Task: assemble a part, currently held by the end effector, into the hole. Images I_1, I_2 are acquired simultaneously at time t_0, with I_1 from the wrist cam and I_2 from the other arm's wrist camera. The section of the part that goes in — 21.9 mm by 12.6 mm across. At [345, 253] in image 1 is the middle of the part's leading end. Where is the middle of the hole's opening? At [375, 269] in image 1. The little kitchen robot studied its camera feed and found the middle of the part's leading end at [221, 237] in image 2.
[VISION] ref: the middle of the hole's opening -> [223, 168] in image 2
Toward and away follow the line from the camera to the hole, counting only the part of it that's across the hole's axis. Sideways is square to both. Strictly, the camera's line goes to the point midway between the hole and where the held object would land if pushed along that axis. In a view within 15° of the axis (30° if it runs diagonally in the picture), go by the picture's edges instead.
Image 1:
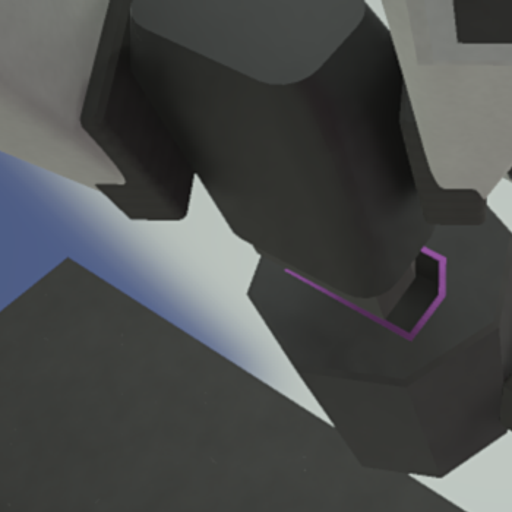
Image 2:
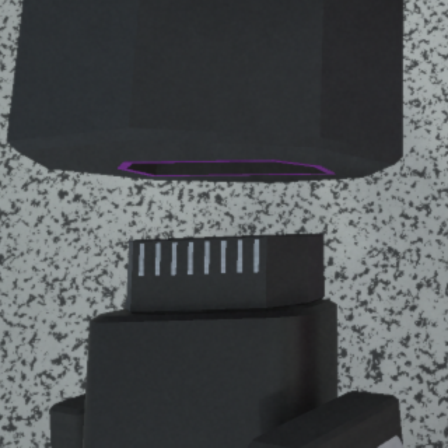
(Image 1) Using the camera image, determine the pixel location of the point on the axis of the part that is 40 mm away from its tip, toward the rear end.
[251, 18]
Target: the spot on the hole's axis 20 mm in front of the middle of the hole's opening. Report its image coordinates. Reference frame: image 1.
[345, 184]
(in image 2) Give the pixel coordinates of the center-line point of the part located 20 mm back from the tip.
[218, 413]
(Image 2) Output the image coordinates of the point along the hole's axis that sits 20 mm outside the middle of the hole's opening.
[213, 346]
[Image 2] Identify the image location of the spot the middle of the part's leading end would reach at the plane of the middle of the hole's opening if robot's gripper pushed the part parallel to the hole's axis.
[225, 171]
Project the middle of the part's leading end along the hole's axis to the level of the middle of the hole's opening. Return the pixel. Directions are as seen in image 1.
[357, 282]
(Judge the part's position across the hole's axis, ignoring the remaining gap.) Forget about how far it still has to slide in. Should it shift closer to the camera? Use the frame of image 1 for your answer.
No
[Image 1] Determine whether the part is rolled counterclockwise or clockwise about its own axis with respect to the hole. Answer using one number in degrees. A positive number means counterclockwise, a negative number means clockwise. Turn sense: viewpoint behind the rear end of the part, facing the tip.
2
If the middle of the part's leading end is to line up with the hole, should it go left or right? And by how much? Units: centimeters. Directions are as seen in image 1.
right, 0.3 cm
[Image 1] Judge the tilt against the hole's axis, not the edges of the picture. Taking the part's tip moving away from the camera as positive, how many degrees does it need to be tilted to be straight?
-2°
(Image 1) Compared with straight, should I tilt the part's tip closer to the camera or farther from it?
Closer to the camera.
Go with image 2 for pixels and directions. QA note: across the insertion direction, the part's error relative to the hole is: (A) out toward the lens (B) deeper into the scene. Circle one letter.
B
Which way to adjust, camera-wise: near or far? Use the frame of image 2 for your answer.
Near.
